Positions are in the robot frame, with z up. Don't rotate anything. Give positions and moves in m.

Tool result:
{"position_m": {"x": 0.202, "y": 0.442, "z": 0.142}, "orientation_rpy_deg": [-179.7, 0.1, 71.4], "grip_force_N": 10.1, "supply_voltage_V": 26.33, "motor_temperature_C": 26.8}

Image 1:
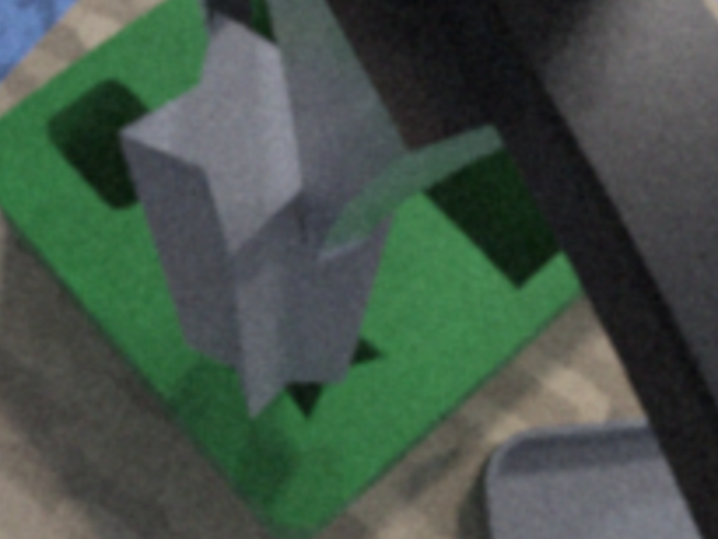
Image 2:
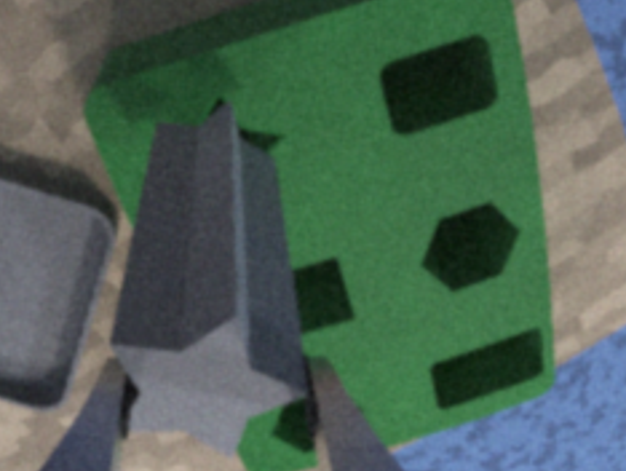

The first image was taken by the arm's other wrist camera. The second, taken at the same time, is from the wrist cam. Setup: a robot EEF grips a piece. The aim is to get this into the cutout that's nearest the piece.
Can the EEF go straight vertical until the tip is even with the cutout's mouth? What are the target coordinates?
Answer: {"x": 0.202, "y": 0.442, "z": 0.124}
